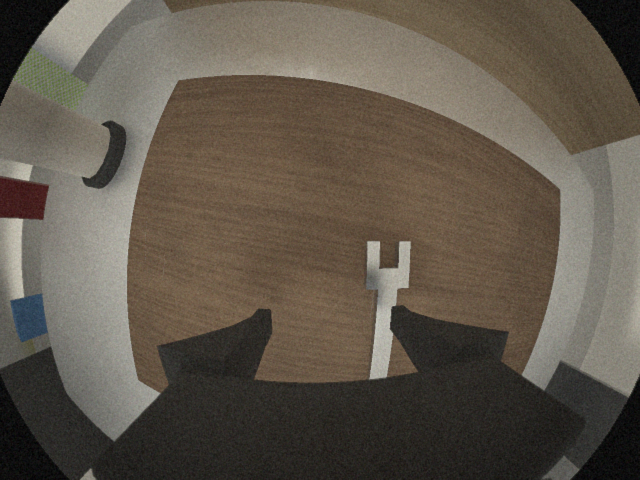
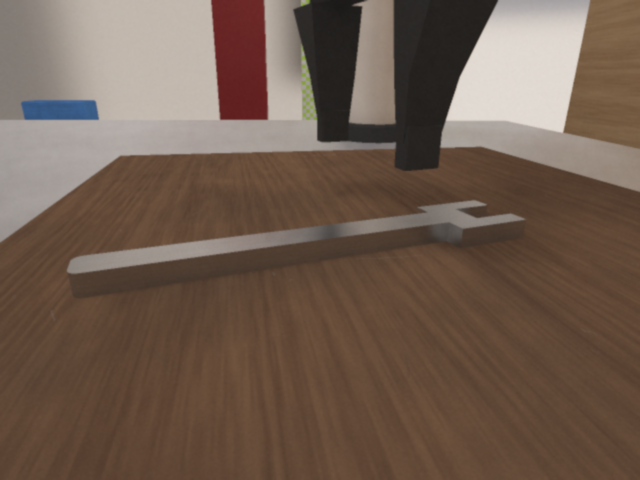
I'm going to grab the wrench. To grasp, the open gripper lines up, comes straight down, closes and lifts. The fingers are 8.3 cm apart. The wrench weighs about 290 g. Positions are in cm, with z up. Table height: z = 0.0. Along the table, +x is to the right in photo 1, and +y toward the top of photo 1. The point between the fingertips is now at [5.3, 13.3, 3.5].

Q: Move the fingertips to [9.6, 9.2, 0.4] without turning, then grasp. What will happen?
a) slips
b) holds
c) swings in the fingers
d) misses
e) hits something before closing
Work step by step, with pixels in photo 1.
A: Open fingertips: [330, 349] and [418, 341]
Their height above the table: 0.4 cm
Way in: clear.
The fingers overlap it by 0.6 cm from their tips.
Width at the pads: 1.6 cm
Once gripped, the pads press on it head-on.
Weight: about 290 g
Center of mass: [381, 343], 0.4 cm horizontally from the middle of where it's gripped
The pads can hold that.
Answer: b
